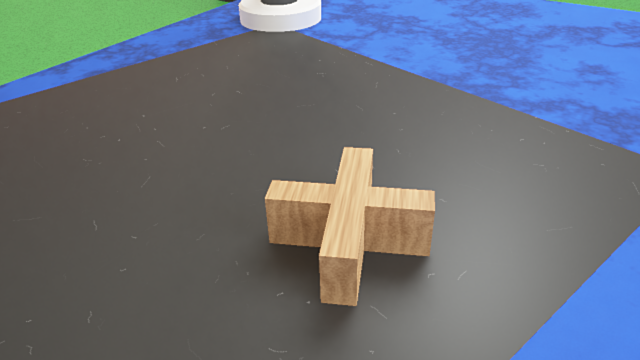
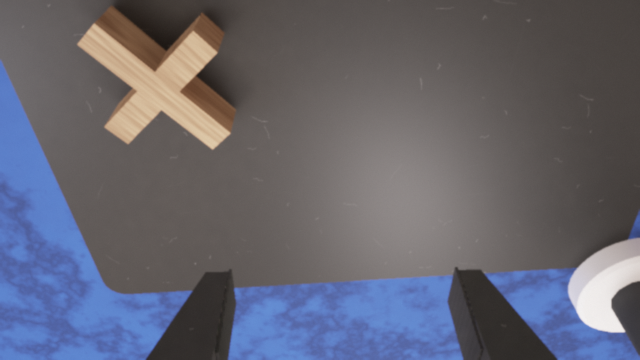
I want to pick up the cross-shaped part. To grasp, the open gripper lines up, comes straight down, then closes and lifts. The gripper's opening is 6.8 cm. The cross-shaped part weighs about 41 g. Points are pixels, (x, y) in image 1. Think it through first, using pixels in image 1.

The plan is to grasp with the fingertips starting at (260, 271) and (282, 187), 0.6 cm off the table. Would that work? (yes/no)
Way in: clear.
The fingers overlap it by 2.2 cm from their tips.
Width at the pads: 1.5 cm
Once gripped, the pads press on it head-on.
Weight: about 41 g
Center of mass: (349, 217), 3.8 cm horizontally from the middle of where it's gripped
The pads can hold that.
Answer: yes
